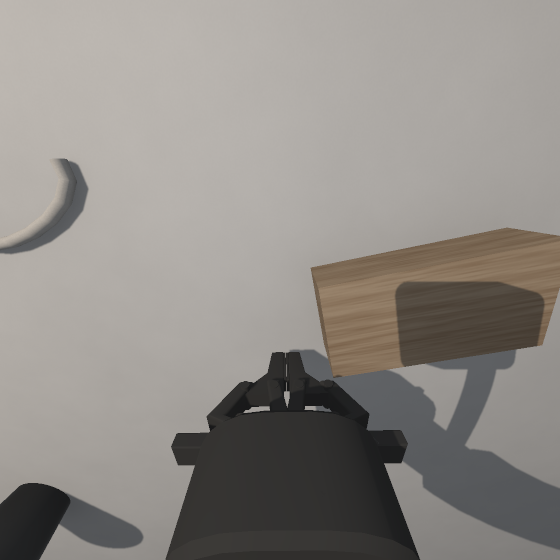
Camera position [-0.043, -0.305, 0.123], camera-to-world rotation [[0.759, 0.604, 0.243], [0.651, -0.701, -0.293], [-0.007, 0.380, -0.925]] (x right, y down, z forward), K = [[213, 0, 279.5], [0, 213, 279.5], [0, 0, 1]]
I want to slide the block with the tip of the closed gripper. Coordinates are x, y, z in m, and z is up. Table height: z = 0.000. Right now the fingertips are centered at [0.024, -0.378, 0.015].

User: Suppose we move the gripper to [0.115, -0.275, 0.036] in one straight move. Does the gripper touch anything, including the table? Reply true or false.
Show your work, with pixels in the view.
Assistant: Path of the gripper's tip: [285, 357] to [550, 359]
Height above the table: 0.015 m to 0.036 m
After 0.013 m, a finger hits the block at [332, 368].
Answer: true

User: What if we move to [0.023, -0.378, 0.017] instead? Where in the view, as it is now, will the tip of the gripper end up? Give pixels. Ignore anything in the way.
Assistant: [284, 358]

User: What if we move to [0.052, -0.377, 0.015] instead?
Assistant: [318, 377]
